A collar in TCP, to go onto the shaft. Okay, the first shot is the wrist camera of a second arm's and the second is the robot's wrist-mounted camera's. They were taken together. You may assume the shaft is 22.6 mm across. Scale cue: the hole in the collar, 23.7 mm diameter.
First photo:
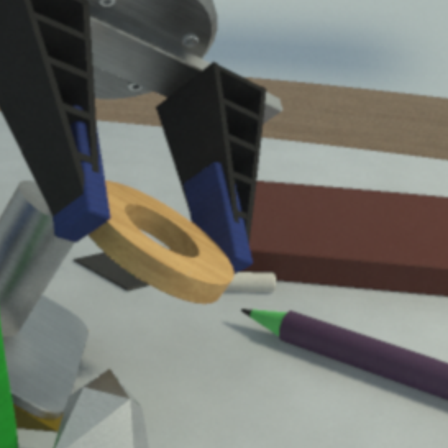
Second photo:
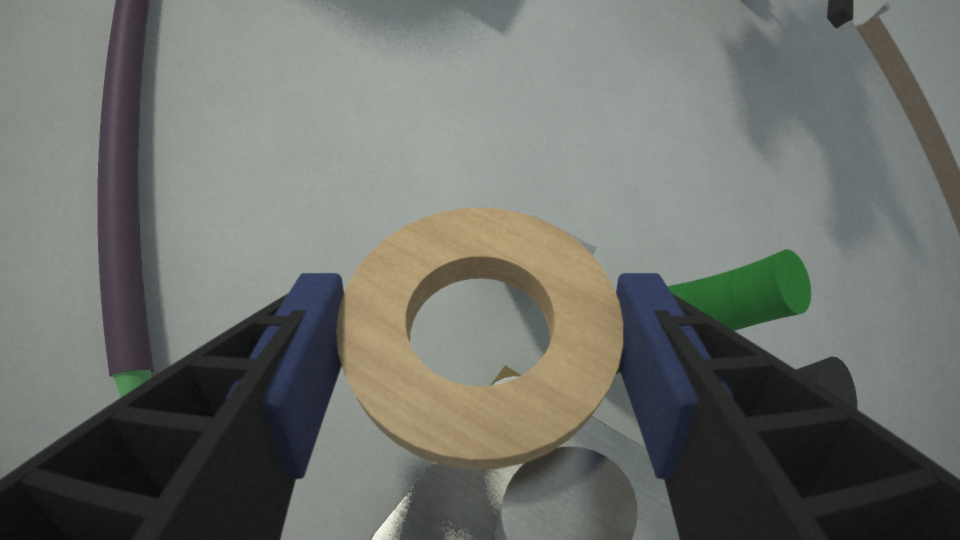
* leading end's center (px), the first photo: [149, 250]
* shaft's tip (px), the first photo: [53, 203]
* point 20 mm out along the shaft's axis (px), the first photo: [87, 145]
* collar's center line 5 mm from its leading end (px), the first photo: [159, 235]
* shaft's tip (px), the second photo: [570, 511]
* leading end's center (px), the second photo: [480, 336]
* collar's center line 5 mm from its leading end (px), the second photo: [480, 322]
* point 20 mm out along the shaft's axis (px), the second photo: [596, 487]
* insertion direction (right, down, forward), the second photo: [0.00, 0.57, 0.82]
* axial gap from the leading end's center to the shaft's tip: 8 mm
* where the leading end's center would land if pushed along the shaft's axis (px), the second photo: [480, 356]
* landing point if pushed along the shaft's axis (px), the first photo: [134, 272]
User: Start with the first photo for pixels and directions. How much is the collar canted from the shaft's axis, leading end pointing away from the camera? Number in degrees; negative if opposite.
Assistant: 0
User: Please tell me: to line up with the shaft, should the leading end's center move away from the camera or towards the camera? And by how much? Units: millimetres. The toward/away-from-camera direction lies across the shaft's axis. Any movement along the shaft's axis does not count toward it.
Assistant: 13 mm away
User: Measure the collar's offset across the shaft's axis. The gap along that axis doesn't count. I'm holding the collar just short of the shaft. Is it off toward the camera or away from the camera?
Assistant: It's off toward the camera.
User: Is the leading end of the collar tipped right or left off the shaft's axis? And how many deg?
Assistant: 0°
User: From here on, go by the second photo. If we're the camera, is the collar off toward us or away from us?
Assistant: away from us
